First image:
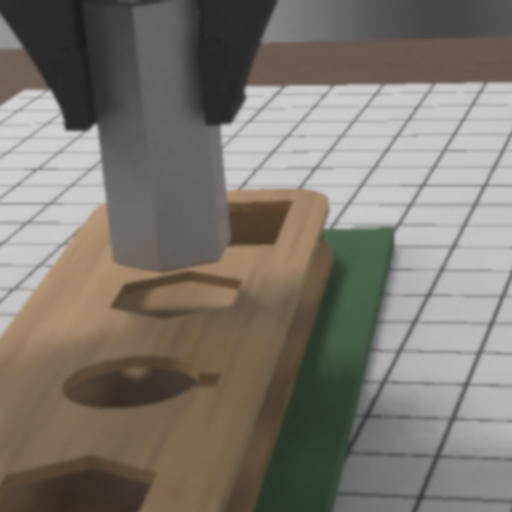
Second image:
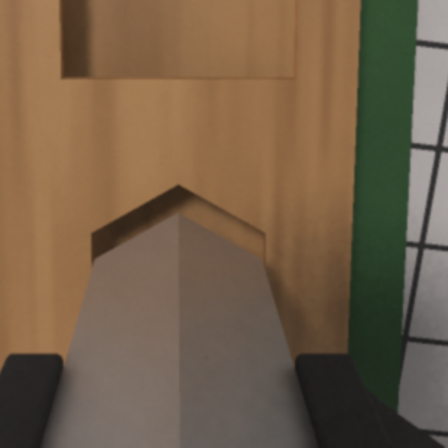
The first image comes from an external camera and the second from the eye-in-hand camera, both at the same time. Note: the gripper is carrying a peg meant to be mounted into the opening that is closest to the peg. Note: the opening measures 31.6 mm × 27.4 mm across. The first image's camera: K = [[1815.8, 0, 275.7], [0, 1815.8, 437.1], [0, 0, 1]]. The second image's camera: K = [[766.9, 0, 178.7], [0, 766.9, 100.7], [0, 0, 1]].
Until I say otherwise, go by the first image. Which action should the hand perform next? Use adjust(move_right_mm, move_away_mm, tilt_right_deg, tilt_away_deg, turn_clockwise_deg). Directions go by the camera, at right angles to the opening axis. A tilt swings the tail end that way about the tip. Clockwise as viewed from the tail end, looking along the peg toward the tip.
adjust(-0.1, -0.6, 0, 0, 0)

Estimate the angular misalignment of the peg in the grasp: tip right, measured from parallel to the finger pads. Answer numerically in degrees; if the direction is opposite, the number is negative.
0
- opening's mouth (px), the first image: (176, 294)
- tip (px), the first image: (172, 254)
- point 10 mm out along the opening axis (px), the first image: (172, 251)
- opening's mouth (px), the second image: (178, 281)
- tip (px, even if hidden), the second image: (178, 301)
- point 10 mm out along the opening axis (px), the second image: (178, 308)
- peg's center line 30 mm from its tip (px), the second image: (178, 418)
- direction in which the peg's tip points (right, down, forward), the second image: [0.00, -0.16, 0.99]
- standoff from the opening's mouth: 9 mm
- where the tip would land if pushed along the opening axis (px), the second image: (178, 277)
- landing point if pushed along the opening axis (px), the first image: (176, 293)

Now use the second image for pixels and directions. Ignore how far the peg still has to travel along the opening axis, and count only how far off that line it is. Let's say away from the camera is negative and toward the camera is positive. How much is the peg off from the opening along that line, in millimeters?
+1 mm

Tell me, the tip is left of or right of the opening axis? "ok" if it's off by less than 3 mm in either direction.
ok
